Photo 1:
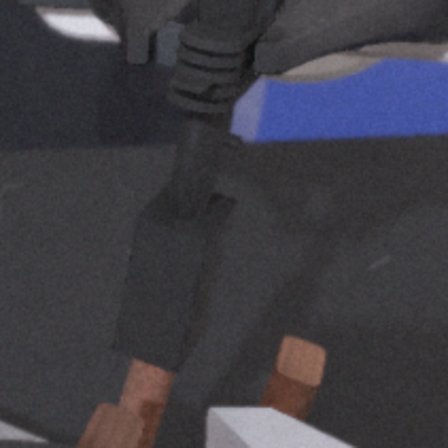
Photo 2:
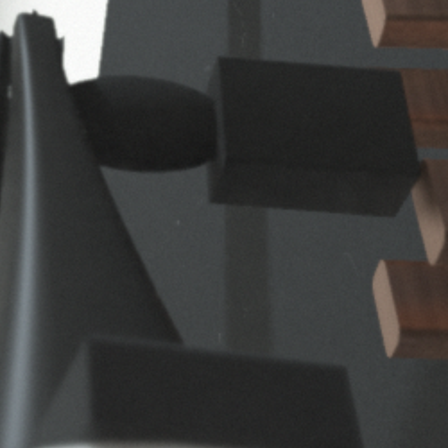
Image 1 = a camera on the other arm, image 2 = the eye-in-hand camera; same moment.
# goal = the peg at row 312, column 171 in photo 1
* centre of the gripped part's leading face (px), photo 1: [160, 338]
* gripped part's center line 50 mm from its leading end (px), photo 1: [222, 54]
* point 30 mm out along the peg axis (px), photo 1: [216, 162]
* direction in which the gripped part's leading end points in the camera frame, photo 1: [-0.11, 0.89, 0.44]
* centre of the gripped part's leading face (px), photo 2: [397, 143]
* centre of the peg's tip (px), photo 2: [427, 211]
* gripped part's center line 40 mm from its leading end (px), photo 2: [99, 119]
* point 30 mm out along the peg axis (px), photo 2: [189, 204]
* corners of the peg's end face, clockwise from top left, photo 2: [423, 152], [446, 237], [431, 270], [409, 187]
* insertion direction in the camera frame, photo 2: [1.00, 0.02, -0.02]
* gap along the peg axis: 1.4 mm
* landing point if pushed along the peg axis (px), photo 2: [408, 143]
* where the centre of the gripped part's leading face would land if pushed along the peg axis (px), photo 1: [158, 344]

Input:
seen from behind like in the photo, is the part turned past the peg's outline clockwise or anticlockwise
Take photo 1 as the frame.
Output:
clockwise

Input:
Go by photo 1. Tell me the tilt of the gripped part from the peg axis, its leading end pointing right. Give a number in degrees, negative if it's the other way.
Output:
3.8

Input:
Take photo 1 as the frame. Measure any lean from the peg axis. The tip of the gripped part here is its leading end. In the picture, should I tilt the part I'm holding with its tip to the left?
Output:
Yes

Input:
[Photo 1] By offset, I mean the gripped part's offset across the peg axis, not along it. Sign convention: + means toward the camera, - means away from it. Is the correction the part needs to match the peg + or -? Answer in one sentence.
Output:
The correction is -.

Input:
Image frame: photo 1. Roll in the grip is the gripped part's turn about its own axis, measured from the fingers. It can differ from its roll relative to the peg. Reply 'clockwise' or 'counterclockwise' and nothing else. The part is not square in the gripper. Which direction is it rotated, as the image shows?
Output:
clockwise

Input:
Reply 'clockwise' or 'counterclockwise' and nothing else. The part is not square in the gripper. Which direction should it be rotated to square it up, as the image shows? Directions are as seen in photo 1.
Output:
counterclockwise

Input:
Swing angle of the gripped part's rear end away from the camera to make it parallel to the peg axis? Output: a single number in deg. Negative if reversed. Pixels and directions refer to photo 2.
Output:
2.5

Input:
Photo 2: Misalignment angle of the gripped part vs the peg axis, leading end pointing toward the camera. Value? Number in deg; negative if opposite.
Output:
-2.5
